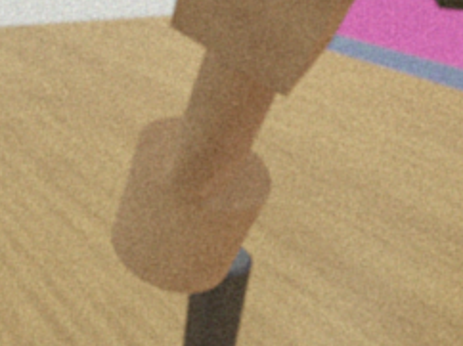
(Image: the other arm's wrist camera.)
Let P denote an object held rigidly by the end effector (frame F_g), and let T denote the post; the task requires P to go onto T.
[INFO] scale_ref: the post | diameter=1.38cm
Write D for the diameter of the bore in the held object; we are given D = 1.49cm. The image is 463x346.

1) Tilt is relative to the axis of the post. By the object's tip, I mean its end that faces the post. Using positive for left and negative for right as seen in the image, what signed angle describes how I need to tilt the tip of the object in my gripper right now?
-12.8°

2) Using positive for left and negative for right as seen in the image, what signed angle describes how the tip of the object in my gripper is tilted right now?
12.8°

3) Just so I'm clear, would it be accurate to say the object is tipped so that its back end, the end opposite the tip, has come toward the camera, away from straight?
Yes

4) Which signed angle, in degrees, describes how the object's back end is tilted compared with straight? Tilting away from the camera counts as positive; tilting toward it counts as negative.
-10.5°

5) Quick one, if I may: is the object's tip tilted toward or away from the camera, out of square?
Away

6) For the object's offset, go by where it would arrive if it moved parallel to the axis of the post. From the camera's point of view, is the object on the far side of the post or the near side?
The near side

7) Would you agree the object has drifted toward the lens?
Yes

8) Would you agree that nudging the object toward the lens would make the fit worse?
Yes

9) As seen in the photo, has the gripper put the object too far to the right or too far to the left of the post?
It has put it too far to the left.
